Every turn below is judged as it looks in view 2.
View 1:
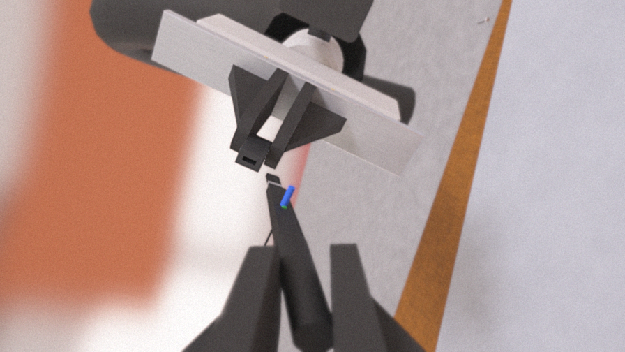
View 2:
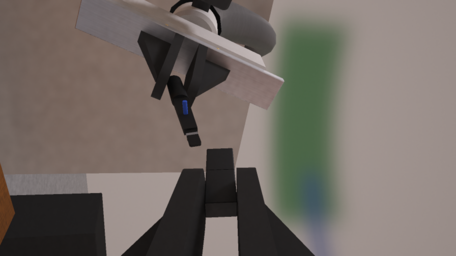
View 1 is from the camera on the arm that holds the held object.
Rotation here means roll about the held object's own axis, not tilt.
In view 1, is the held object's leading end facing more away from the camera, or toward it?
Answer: away
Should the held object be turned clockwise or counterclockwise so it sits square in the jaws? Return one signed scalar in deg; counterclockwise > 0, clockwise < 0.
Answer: -27
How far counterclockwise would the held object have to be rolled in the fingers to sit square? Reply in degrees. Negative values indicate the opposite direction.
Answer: -27
